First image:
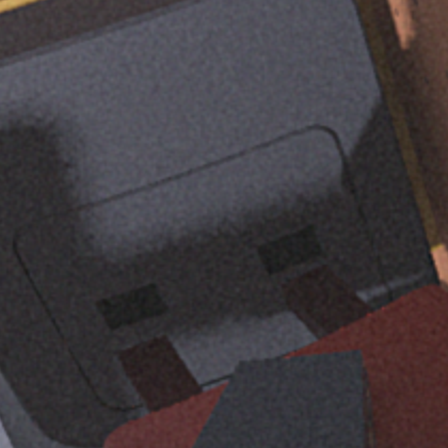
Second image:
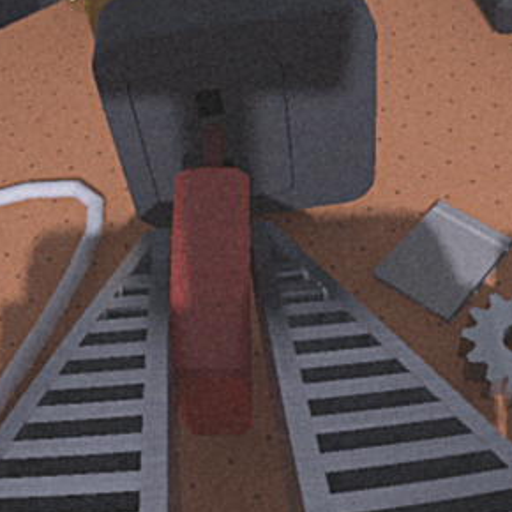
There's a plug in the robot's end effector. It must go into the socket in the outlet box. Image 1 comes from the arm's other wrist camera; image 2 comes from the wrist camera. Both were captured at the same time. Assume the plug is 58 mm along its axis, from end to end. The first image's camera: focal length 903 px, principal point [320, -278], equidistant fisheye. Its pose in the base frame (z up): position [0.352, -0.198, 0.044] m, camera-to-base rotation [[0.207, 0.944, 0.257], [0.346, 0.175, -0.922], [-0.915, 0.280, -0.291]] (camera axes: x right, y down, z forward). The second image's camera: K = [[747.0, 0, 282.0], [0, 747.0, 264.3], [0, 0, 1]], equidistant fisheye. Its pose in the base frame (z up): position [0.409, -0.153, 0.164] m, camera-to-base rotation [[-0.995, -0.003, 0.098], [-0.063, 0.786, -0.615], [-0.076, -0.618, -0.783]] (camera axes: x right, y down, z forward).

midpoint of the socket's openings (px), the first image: [213, 281]
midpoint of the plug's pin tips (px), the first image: [225, 318]
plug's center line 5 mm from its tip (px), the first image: [243, 340]
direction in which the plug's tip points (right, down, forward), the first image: [-0.50, -0.04, 0.87]
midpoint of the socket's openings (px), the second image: [216, 139]
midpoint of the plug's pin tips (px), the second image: [216, 161]
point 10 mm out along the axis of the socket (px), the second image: [219, 168]
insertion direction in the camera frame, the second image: [-0.12, -0.77, 0.62]
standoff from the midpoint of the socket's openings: 7.7 mm
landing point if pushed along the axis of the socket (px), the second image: [214, 139]
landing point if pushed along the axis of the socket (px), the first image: [213, 284]
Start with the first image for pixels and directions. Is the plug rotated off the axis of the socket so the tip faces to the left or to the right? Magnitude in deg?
11 deg left
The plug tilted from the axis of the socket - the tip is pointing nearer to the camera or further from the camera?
nearer
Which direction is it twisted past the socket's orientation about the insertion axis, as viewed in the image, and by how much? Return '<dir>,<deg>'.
clockwise,5
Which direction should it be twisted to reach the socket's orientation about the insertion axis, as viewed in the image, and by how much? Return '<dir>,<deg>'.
counterclockwise,5
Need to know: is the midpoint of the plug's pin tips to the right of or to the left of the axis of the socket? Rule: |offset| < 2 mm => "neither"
neither
